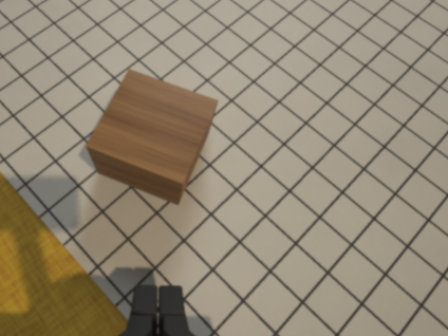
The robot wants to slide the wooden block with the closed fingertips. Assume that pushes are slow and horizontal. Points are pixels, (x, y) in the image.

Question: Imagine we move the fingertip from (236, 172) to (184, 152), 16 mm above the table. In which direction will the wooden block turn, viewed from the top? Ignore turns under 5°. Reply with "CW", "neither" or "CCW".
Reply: neither
